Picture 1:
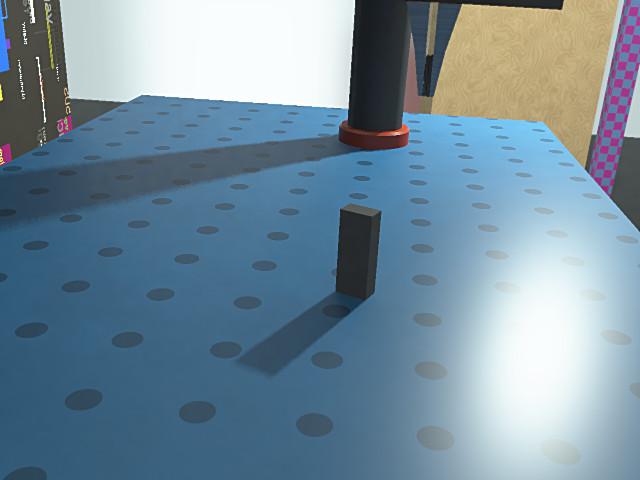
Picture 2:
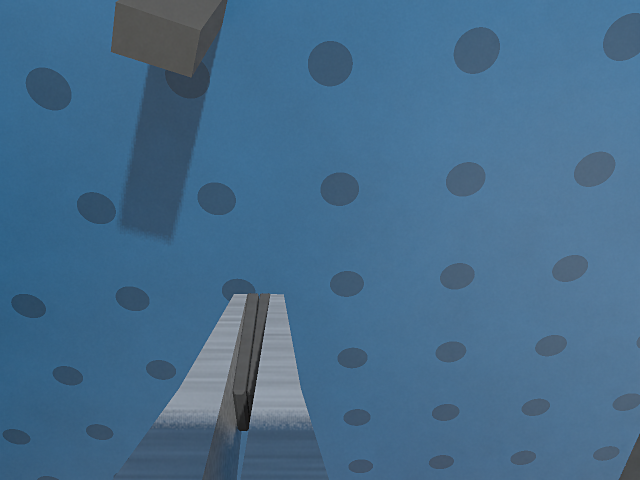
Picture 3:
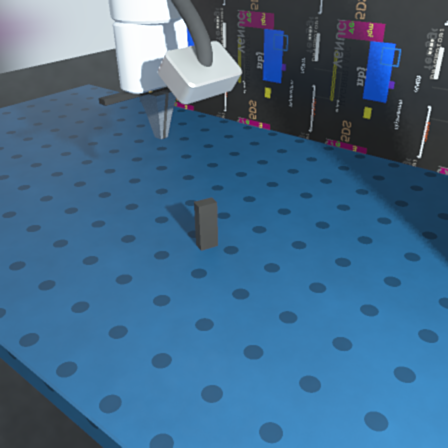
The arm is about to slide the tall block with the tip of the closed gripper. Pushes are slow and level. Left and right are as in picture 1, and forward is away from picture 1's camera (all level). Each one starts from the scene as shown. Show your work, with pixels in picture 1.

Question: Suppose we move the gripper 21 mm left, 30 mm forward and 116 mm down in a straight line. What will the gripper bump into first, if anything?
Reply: Path of the gripper's tip: (426, 95) to (370, 258)
Height above the table: 144 mm to 28 mm
After 91 mm, a finger hits the tall block at (377, 212).
Answer: The tall block

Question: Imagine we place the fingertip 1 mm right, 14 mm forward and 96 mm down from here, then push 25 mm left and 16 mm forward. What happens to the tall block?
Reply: Center of mass: (357, 252)
Path: (408, 241) to (367, 229)
The push is 48 mm up, and the edge of the base is 12 mm past the center of mass.
Tipping takes table friction over about 0.2, and most tables have more.
Answer: It starts to tip over.

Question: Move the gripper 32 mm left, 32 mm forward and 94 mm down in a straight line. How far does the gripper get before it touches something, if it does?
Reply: Path of the gripper's tip: (426, 95) to (357, 225)
Height above the table: 144 mm to 50 mm
After 92 mm, a finger hits the tall block at (365, 215).
Answer: About 92 mm
